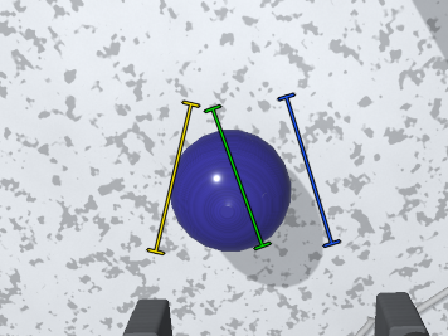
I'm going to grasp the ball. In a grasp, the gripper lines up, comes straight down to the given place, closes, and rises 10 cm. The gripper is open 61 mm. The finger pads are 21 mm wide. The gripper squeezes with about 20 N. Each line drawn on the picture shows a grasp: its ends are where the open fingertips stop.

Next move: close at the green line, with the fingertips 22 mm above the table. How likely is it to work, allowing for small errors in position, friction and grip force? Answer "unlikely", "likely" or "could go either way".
likely
